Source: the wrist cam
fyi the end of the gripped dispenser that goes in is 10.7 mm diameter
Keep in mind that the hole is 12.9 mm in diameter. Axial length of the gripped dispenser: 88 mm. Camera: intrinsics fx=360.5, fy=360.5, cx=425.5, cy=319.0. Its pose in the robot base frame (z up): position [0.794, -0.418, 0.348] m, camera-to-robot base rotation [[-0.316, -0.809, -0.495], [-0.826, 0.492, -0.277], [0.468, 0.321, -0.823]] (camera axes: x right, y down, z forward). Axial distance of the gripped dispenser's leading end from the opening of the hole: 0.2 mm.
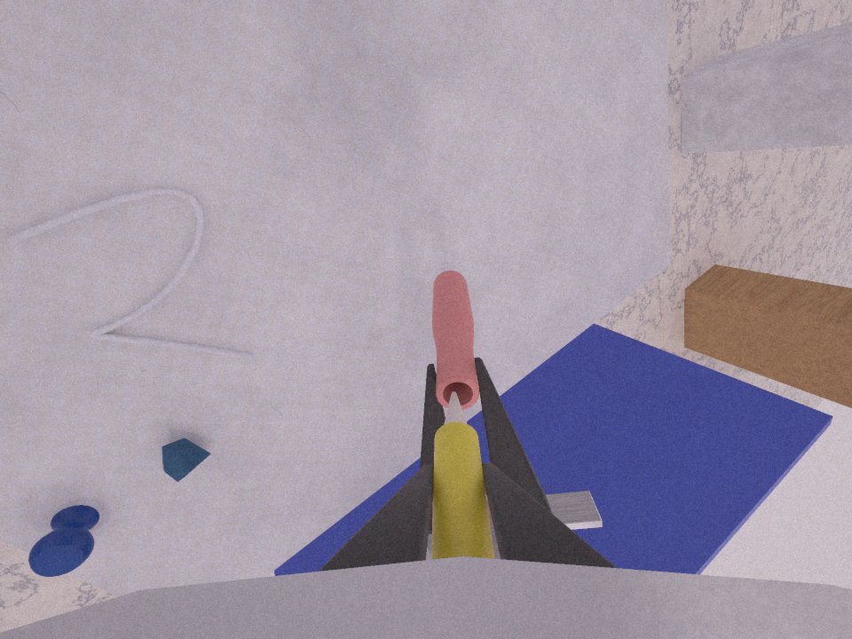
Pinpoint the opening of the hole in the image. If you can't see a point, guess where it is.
[457, 394]
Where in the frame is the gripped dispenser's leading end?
[453, 393]
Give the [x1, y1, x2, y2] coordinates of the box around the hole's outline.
[442, 382, 472, 406]
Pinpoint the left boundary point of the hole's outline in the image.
[442, 395]
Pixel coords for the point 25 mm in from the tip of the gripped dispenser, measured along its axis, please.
[456, 433]
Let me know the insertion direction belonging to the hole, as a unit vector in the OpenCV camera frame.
[0.03, -0.45, 0.89]
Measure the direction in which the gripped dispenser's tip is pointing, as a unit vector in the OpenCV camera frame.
[0.04, -0.38, 0.92]
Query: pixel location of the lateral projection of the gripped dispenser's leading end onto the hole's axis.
[457, 394]
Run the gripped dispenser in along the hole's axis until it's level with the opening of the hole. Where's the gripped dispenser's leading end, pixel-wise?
[453, 393]
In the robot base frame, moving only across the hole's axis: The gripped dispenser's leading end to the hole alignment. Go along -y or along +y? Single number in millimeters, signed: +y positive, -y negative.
-1.2
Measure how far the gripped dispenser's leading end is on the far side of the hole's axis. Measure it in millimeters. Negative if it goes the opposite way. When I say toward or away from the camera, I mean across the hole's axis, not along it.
-0.7
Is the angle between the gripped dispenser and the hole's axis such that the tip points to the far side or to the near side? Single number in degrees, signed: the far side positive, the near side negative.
4.5
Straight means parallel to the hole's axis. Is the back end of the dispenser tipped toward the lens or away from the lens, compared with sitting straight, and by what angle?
Toward the lens, 4.5°
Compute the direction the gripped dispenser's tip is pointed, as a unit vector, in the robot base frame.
[-0.16, -0.48, -0.86]
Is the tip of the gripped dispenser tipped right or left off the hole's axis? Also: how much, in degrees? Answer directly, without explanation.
0.0°
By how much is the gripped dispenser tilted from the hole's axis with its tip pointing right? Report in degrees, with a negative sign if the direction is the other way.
0.0
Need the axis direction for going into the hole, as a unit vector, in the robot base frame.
[-0.08, -0.50, -0.86]
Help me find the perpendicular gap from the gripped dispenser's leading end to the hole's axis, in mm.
1.8 mm
